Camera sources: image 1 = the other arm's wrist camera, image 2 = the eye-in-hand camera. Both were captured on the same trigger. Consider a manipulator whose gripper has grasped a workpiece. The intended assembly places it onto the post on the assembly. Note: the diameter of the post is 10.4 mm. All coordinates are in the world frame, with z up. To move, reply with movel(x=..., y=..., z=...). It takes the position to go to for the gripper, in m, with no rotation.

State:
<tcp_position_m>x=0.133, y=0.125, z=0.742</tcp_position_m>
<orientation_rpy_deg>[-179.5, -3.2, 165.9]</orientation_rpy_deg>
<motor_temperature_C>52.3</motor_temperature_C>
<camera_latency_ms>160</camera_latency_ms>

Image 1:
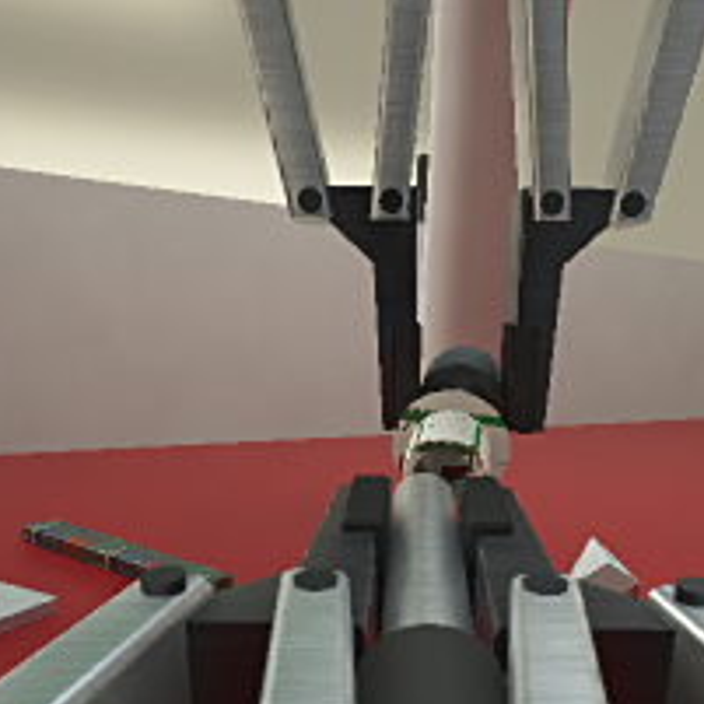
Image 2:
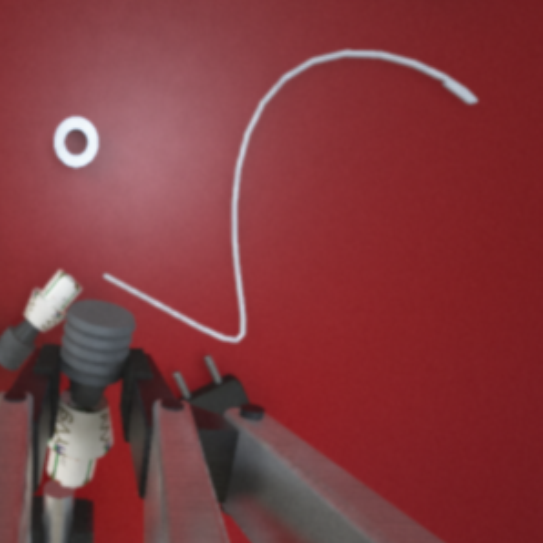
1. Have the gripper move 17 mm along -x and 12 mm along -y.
movel(x=0.116, y=0.113, z=0.742)

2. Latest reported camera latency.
160 ms
